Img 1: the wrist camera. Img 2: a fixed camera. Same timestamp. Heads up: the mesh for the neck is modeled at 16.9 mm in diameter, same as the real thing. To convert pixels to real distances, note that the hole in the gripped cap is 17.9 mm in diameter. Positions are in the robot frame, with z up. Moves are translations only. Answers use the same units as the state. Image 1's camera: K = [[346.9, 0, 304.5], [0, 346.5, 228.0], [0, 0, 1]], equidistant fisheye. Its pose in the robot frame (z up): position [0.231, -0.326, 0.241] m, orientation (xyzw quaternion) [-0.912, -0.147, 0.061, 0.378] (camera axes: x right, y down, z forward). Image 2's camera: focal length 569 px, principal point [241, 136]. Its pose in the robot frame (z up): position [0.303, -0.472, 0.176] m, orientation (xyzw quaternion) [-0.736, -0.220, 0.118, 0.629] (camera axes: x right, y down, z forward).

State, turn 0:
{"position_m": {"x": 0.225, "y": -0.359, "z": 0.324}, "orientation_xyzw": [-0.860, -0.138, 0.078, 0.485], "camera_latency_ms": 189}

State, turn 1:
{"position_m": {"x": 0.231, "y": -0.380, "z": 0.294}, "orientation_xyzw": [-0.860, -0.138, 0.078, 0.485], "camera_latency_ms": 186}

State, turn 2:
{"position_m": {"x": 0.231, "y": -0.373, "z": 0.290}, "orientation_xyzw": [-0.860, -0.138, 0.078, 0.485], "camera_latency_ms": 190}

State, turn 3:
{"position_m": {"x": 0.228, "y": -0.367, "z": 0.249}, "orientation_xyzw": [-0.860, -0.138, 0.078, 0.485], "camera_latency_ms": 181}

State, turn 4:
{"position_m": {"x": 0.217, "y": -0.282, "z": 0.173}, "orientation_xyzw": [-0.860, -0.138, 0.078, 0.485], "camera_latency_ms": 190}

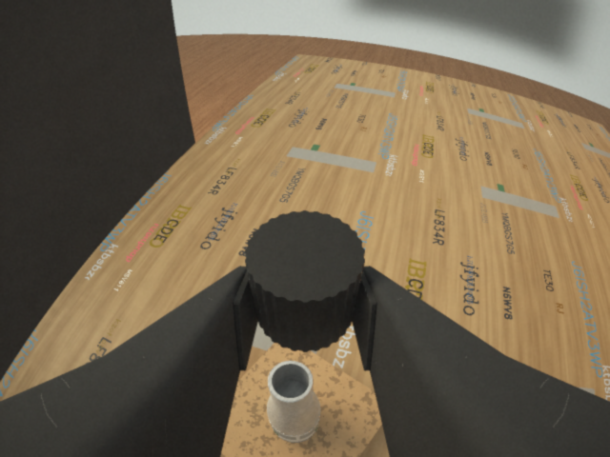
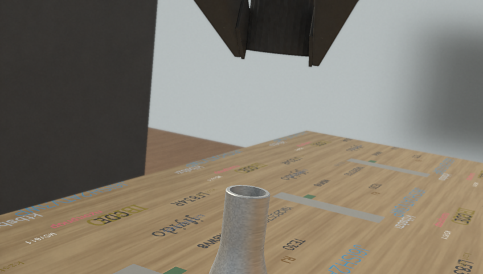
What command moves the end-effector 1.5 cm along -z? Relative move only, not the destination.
{"x": 0.000, "y": 0.000, "z": -0.015}
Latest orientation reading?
[-0.860, -0.138, 0.078, 0.485]
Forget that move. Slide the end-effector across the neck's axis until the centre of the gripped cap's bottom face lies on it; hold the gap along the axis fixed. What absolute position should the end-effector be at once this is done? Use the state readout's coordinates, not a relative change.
{"x": 0.212, "y": -0.283, "z": 0.173}
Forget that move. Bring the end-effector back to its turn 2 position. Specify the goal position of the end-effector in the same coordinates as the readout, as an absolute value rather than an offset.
{"x": 0.231, "y": -0.373, "z": 0.290}
